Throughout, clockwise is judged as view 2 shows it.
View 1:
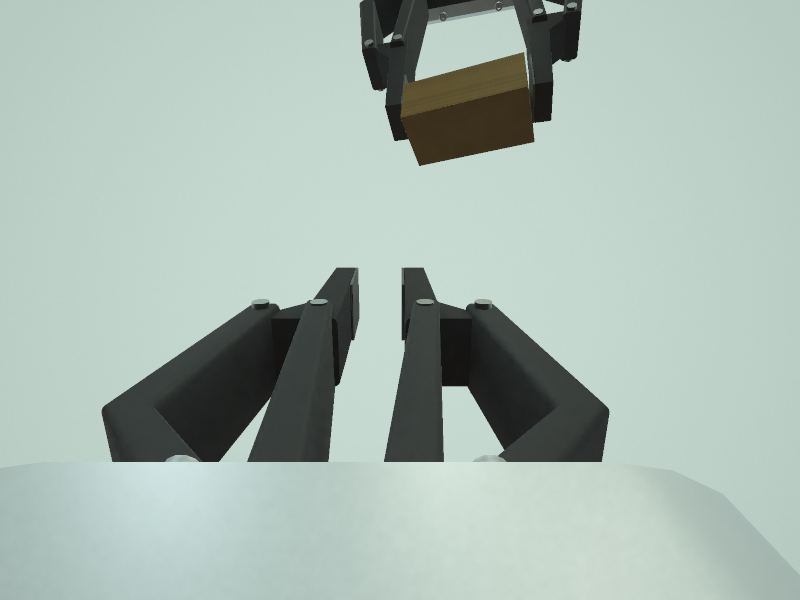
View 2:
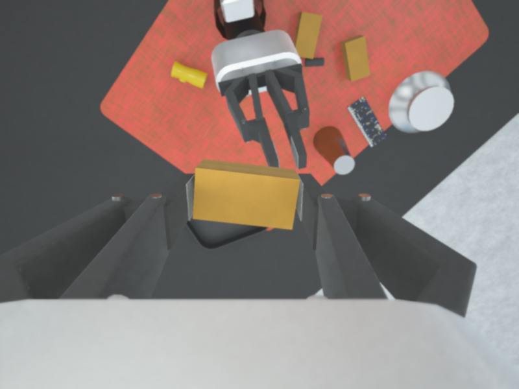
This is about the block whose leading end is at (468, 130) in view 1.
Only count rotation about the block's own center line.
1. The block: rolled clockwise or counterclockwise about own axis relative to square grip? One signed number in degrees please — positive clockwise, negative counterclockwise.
7
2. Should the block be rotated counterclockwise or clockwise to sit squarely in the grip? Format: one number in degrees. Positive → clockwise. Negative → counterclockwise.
-7
